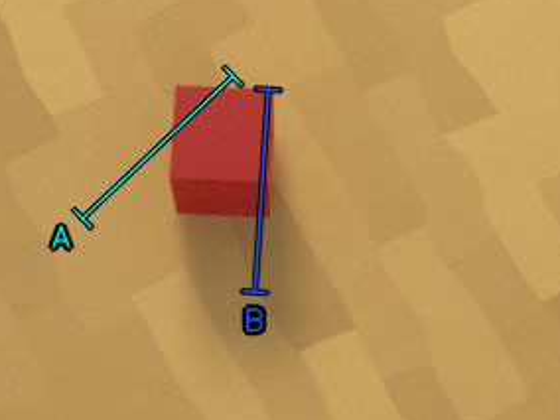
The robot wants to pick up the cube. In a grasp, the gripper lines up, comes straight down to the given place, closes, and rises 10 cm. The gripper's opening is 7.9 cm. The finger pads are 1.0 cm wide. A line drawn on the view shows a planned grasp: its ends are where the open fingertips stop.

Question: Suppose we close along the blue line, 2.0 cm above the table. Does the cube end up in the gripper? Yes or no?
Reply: Yes
